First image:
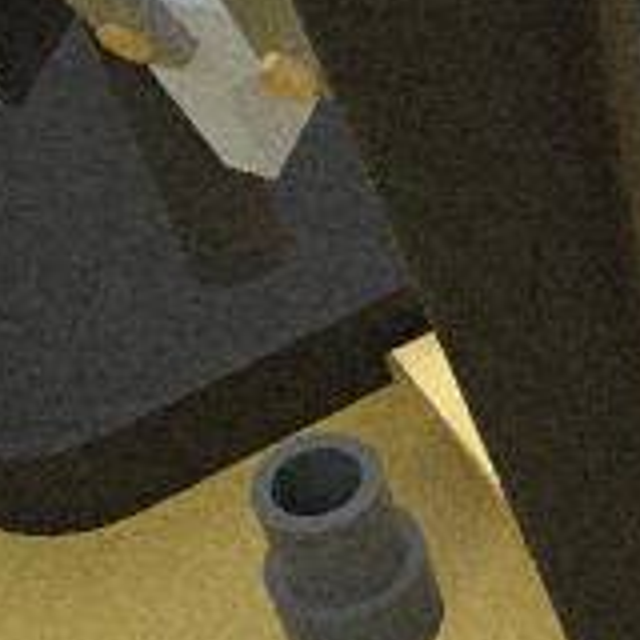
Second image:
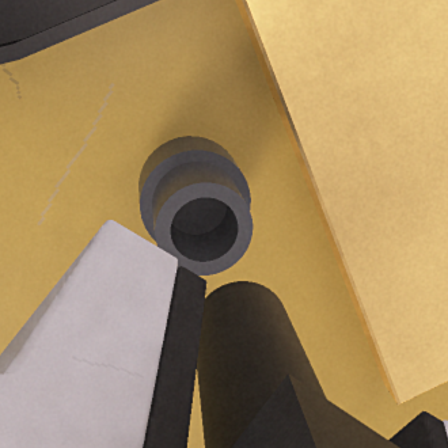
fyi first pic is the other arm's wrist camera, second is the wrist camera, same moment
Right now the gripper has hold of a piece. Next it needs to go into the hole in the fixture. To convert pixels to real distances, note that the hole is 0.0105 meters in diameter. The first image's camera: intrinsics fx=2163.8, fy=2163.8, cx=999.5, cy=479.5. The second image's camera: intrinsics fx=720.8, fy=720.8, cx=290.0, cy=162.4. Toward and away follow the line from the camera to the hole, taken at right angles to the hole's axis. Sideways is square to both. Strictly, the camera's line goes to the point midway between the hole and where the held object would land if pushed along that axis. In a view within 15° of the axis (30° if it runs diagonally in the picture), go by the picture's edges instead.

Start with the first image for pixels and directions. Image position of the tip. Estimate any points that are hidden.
(238, 253)
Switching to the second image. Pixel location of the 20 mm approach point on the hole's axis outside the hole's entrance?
(220, 279)
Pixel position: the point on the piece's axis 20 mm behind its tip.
(266, 419)
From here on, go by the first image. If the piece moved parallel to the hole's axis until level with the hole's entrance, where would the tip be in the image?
(318, 476)
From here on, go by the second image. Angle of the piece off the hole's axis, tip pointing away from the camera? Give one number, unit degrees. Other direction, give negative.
5
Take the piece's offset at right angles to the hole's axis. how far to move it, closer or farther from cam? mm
farther, 0.7 mm
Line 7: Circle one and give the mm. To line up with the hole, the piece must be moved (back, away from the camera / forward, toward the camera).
Back, away from the camera, 0.7 mm
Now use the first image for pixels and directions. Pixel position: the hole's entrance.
(316, 481)
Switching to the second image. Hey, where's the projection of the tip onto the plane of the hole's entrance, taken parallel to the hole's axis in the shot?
(206, 224)
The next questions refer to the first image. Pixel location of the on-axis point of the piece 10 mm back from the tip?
(207, 176)
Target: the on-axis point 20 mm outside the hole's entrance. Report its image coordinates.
(273, 361)
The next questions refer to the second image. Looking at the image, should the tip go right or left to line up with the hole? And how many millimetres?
Left, 0.5 mm
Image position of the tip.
(240, 326)
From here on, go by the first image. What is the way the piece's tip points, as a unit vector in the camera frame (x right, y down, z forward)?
[0.06, 0.70, 0.72]
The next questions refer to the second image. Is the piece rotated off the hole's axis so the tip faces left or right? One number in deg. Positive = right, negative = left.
1
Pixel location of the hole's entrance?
(204, 229)
